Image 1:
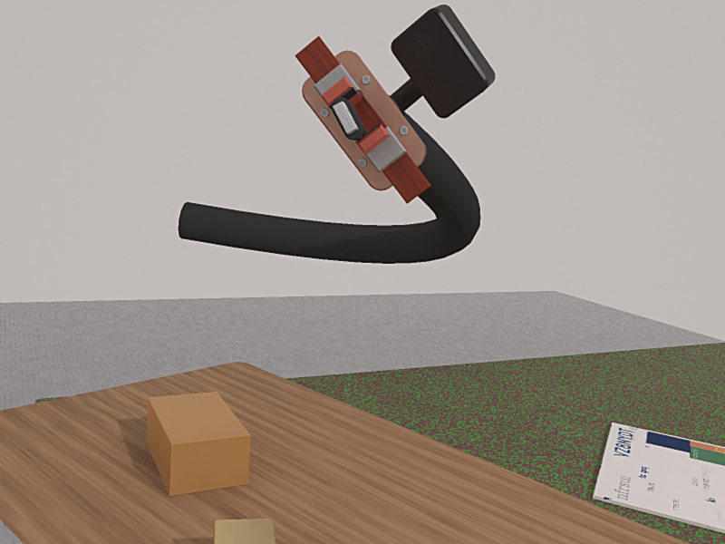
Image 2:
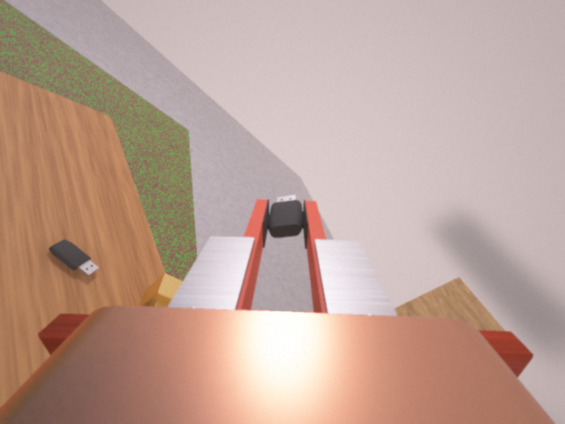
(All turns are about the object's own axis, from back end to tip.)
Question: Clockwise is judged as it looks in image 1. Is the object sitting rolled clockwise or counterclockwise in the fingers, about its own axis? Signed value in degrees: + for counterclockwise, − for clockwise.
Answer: -9.5

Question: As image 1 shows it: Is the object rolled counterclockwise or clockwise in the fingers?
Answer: Clockwise
